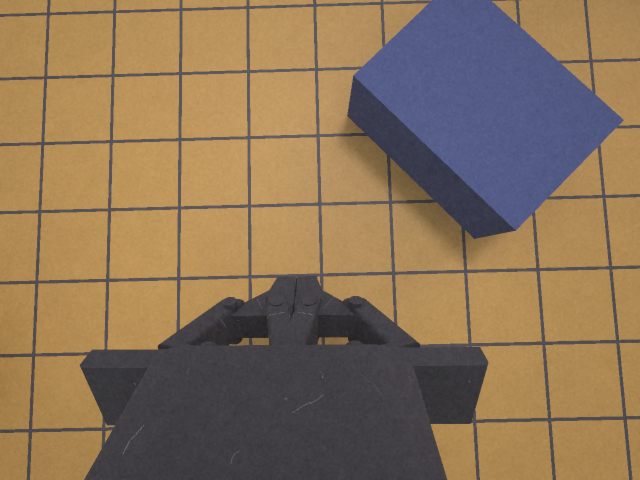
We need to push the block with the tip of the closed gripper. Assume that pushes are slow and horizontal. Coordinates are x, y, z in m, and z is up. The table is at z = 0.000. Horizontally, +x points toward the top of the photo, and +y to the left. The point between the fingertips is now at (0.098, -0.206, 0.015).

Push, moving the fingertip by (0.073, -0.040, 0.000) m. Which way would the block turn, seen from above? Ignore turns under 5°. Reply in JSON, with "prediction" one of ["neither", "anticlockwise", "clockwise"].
{"prediction": "clockwise"}

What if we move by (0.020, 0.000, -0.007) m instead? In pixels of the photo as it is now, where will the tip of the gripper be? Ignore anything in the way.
(299, 236)

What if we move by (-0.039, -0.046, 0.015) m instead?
(434, 409)

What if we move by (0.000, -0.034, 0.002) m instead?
(388, 286)
